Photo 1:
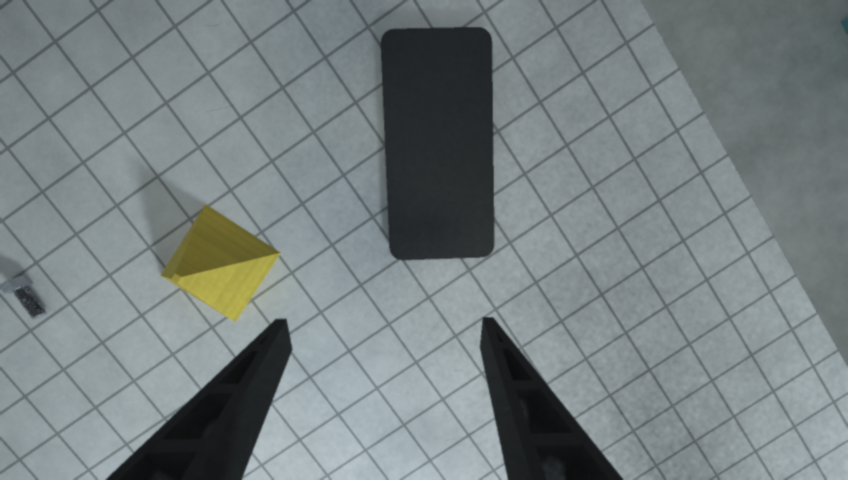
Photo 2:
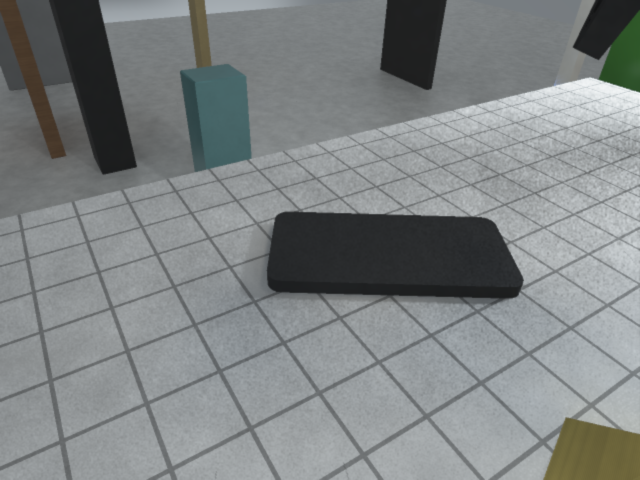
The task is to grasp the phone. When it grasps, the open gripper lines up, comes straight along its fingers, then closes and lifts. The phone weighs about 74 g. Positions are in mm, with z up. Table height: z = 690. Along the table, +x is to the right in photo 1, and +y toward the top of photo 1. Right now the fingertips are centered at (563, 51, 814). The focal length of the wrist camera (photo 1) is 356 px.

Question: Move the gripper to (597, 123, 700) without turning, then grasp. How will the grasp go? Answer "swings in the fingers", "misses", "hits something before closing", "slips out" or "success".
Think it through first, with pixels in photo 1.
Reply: Open fingertips: (399, 162) and (502, 162)
Their height above the table: 10 mm
Way in: a finger hits the phone at (395, 172).
Answer: hits something before closing

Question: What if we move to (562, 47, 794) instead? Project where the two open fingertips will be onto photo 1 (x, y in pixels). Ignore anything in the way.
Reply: (305, 327) and (469, 326)

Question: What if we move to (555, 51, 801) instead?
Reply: (279, 321) and (453, 320)

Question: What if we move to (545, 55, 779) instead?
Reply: (276, 298) and (426, 297)

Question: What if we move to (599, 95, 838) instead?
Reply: (387, 211) and (629, 211)
